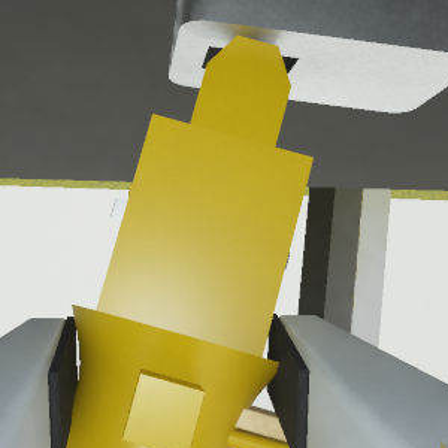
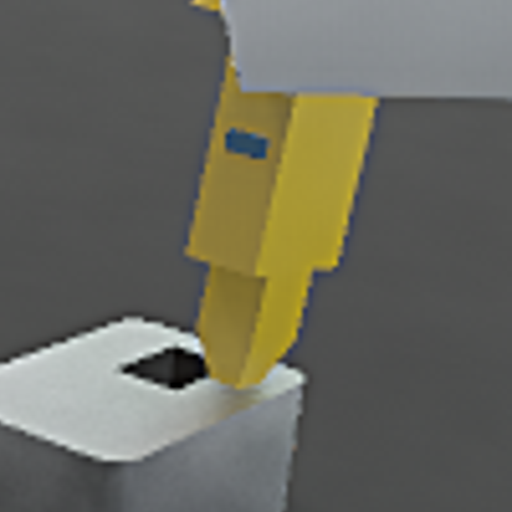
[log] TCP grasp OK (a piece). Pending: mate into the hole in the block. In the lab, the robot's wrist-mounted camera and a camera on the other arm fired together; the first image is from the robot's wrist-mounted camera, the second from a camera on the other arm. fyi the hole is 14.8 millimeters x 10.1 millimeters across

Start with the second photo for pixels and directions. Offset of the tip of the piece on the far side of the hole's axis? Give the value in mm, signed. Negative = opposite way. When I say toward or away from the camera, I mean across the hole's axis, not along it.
-4.3
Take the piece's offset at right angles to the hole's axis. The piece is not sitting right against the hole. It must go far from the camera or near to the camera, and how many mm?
Far from the camera, by 4.3 mm.
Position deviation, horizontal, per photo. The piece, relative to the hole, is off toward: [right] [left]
Right
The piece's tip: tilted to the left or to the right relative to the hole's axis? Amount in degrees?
left, 5°
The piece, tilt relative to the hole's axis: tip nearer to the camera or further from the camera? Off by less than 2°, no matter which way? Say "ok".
nearer
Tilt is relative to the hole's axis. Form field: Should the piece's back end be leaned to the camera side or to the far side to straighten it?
The back end should be leaned 8° to the camera side.
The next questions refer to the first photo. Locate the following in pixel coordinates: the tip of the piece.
(255, 46)
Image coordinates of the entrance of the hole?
(248, 63)
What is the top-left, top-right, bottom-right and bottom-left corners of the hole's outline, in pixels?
(208, 46), (299, 58), (284, 78), (201, 68)
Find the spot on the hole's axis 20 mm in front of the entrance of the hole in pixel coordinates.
(236, 178)
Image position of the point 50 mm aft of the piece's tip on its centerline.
(170, 358)
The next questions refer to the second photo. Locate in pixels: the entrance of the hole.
(175, 367)
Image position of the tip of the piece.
(235, 381)
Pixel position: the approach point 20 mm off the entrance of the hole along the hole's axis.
(193, 224)
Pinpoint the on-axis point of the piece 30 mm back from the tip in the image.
(287, 157)
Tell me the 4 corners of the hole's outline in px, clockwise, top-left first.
(113, 369), (174, 345), (235, 365), (175, 391)
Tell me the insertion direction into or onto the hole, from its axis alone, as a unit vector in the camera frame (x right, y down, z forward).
[-0.10, 0.89, 0.44]
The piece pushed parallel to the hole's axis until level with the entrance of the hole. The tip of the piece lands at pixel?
(235, 386)
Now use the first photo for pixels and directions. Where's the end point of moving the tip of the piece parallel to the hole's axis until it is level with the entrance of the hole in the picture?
(256, 41)
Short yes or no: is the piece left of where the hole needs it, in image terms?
No
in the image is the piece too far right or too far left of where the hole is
too far right
